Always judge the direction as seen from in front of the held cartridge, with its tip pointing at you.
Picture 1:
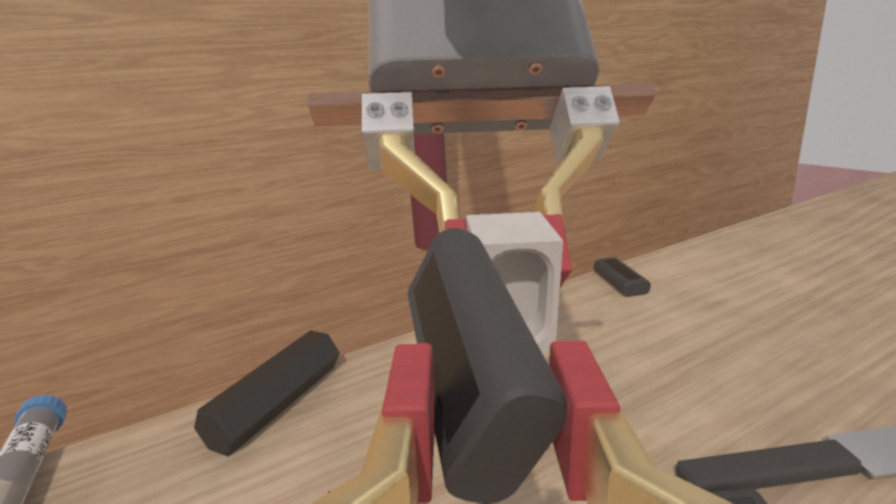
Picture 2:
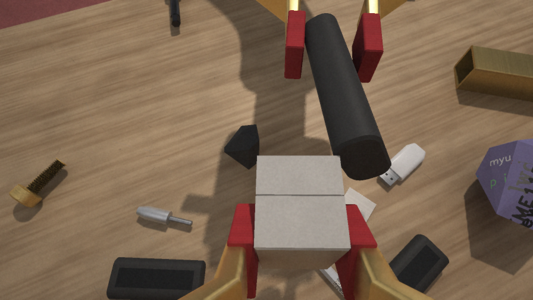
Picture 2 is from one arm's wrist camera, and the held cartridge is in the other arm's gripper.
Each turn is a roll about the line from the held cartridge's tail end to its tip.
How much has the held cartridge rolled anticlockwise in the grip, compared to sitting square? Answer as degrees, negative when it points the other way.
28
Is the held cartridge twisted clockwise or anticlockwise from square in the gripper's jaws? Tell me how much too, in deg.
28° anticlockwise
